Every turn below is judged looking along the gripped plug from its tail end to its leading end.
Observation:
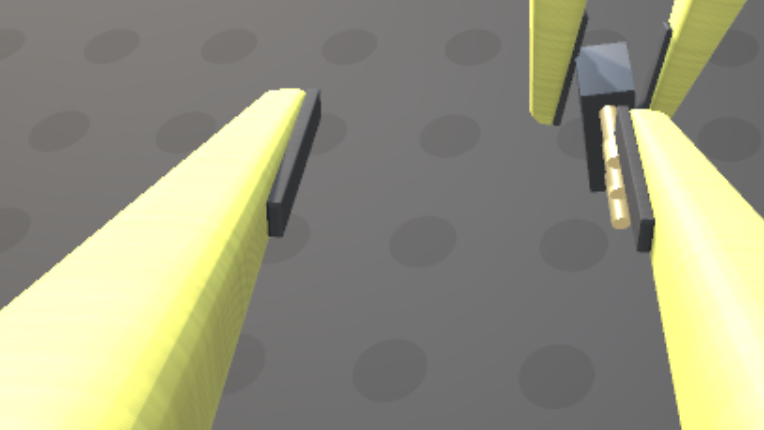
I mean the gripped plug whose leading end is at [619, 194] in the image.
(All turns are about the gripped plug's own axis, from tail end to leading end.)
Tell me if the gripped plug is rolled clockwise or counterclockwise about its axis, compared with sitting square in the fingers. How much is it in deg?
19.3 degrees clockwise
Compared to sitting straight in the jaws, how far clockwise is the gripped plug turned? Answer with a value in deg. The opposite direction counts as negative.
19.3
